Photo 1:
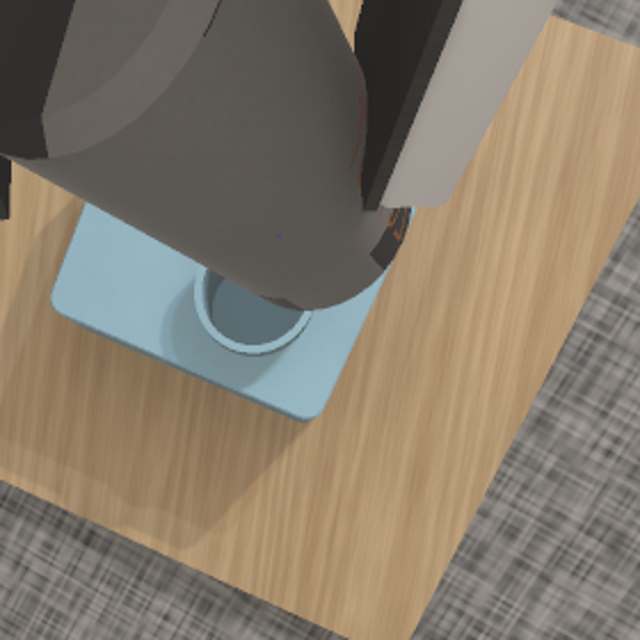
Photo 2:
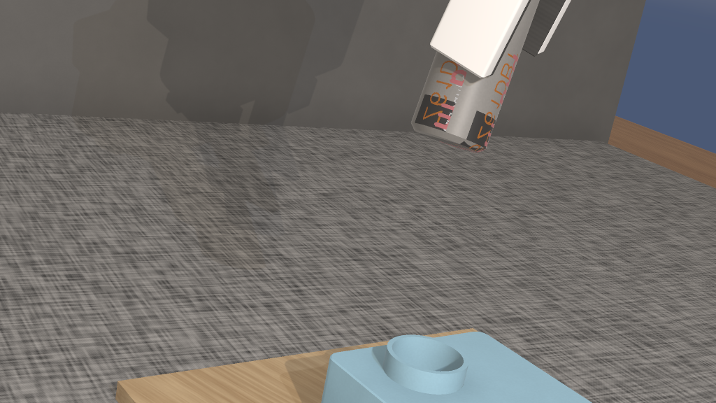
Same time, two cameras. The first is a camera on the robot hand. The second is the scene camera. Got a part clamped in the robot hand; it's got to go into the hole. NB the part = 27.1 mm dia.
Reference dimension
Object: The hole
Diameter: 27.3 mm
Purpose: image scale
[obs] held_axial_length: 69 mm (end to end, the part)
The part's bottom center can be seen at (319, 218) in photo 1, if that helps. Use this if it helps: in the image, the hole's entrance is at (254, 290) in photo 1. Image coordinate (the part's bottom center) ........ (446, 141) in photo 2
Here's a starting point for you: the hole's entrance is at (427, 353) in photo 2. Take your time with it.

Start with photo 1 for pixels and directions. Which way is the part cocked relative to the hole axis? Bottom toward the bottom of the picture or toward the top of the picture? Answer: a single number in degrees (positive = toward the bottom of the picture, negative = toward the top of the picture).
1
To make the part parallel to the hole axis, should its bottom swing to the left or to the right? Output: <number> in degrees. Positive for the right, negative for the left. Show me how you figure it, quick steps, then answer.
Bottom at (319, 218)
50 mm back along its center line: (170, 64)
If it were straight, that would be at (347, 45)
The difference has a component of 178.8 px to the left
At about 11.7 px/mm, that's 178.8 / 11.7 = 15.3 mm
Its top leans asin(15.3 / 50) = 18° that way, so its bottom points to the right
Answer: -18
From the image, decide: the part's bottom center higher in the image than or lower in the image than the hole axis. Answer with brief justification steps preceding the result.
Bottom at (319, 218), hole at (254, 290)
Gap along the axis ≈ 82.5 mm
Pushed straight in, it lands at (303, 312)
Its miss has a component of 23.1 px toward the bottom of the picture
Scale that way ≈ 4.07 px/mm
Offset = 23.1 / 4.07 = 5.7 mm
Answer: Lower
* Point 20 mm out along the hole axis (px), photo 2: (438, 304)
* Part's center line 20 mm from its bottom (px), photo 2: (466, 86)
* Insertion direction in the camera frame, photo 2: [-0.18, 0.94, 0.29]
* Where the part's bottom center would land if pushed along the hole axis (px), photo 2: (399, 357)
